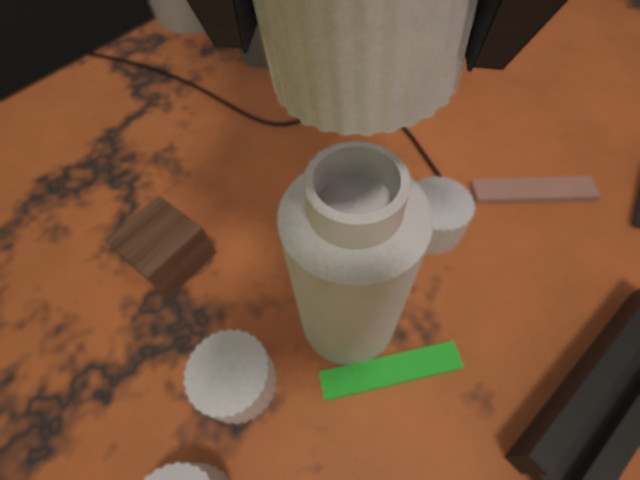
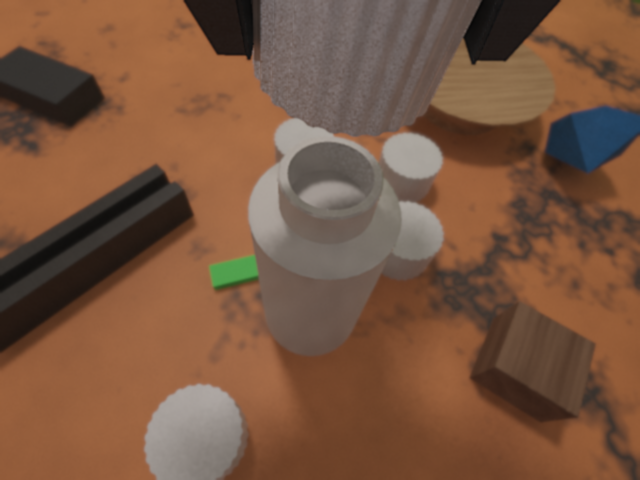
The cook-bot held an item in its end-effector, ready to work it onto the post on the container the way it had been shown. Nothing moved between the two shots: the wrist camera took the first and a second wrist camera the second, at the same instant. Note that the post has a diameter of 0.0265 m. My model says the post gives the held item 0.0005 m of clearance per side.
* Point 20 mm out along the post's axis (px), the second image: (340, 109)
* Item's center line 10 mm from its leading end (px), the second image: (357, 13)
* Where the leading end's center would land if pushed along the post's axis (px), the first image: (357, 178)
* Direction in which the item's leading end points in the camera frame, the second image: [-0.14, 0.48, 0.86]
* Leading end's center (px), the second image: (345, 69)

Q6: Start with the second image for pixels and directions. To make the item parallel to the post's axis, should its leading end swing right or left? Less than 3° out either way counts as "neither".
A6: Right

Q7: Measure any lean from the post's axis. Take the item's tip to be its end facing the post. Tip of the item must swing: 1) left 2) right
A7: 2
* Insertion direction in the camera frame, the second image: [-0.07, 0.50, 0.86]
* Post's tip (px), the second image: (331, 173)
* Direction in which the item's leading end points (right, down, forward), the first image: [0.11, 0.53, 0.84]
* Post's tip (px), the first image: (356, 178)
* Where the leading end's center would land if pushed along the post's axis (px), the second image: (330, 173)
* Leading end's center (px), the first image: (364, 72)
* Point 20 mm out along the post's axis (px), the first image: (360, 112)
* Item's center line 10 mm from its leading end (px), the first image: (363, 14)

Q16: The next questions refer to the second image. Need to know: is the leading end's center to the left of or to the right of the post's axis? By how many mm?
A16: 0 mm

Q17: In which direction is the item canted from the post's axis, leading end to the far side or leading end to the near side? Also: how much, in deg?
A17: 0°
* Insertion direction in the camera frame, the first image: [0.04, 0.52, 0.85]
